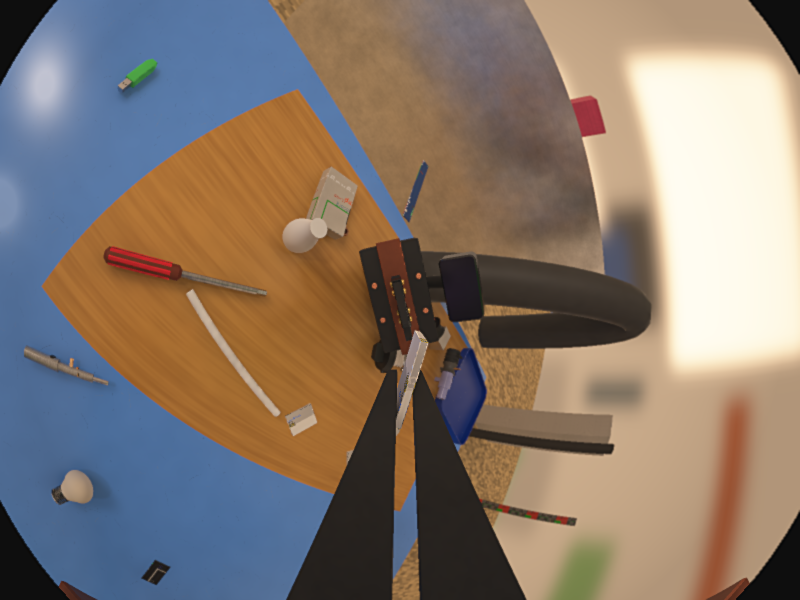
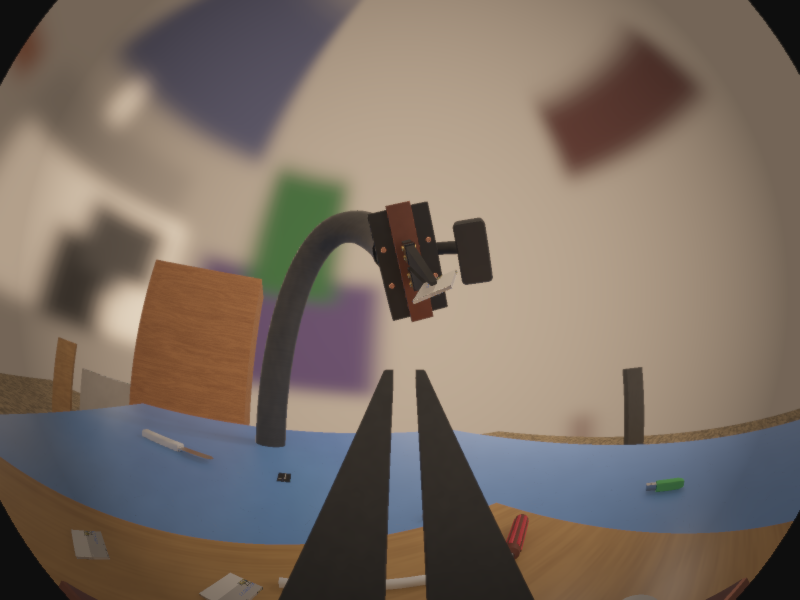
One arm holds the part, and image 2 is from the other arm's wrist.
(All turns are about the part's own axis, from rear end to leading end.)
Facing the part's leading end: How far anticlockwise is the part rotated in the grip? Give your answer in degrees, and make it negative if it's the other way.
16

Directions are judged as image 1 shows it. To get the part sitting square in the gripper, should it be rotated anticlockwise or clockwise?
anticlockwise

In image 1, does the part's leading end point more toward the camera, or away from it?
away

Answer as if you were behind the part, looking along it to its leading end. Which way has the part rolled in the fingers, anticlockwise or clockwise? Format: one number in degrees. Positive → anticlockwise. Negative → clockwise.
-16
